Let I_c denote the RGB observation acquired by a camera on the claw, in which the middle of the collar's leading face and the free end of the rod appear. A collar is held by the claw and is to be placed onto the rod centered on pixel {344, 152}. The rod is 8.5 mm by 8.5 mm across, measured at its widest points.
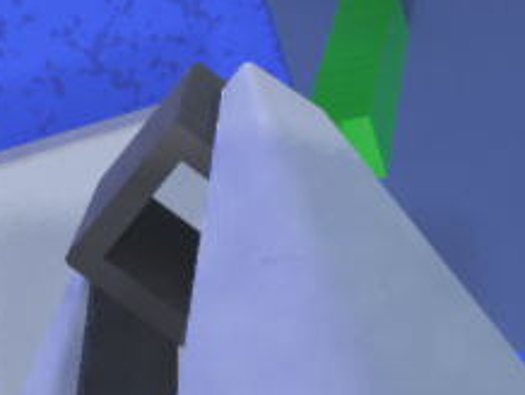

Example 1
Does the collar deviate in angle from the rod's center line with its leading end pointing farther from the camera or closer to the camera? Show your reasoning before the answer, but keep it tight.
If it were straight, the collar would be seen about 32° from end-on
It's seen about 26° from end-on
Its rear end leans 32 - 26 = 6° closer to the camera, so its leading end points farther from the camera
So: farther

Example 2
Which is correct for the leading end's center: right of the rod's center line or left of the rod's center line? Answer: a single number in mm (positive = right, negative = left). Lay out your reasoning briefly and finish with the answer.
Leading end at (215, 174), rod at (344, 152)
Gap along the axis ≈ 3.2 mm
Pushed straight on, it lands at (219, 161)
Its miss has a component of 116.1 px left
Scale that way ≈ 8.07 px/mm
Offset = 116.1 / 8.07 = 14.4 mm
So: -14.4

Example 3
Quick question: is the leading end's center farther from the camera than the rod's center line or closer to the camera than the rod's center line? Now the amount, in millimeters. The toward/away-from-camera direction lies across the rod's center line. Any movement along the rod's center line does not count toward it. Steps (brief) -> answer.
Leading end at (215, 174), rod at (344, 152)
Gap along the axis ≈ 3.2 mm
Pushed straight on, it lands at (219, 161)
Its miss has a component of 47.1 px farther from the camera
Scale that way ≈ 6.98 px/mm
Offset = 47.1 / 6.98 = 6.7 mm
So: 6.7 mm farther

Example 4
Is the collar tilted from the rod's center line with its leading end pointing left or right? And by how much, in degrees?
4 degrees left

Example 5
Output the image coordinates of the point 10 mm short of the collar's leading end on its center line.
(206, 210)

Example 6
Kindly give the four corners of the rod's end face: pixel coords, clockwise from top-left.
(302, 128), (369, 116), (386, 177), (320, 187)

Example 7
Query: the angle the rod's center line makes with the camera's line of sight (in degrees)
29

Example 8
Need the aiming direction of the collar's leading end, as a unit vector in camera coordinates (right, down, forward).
[0.13, -0.27, 0.96]

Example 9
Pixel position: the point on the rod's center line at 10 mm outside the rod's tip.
(335, 194)

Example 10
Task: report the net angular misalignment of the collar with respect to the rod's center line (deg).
7
